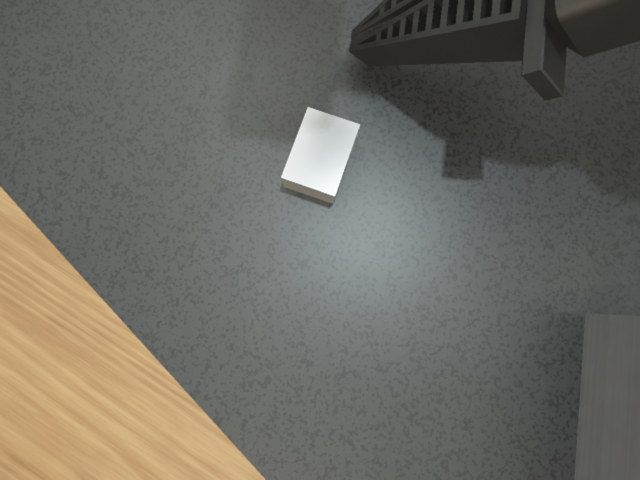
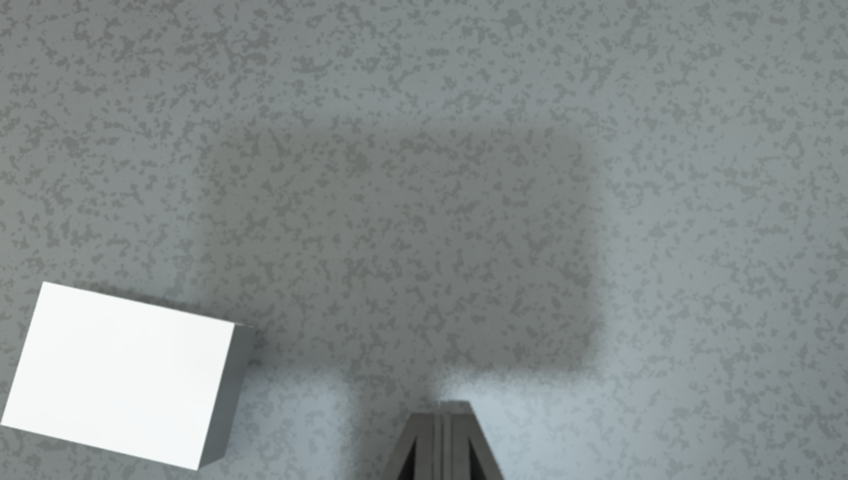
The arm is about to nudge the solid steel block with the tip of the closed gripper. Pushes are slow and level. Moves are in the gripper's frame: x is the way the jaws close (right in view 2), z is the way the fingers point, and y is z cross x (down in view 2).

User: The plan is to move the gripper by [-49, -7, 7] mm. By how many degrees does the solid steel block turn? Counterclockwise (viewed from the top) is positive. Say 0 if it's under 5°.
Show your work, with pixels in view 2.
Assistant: The push goes from [442, 442] to [162, 379].
In view 2, it goes mostly left.
The center of mass is at [137, 372].
The push's line passes through the center of mass.
Pushing left, through the center of mass, slides it with almost no turn.
Answer: 0
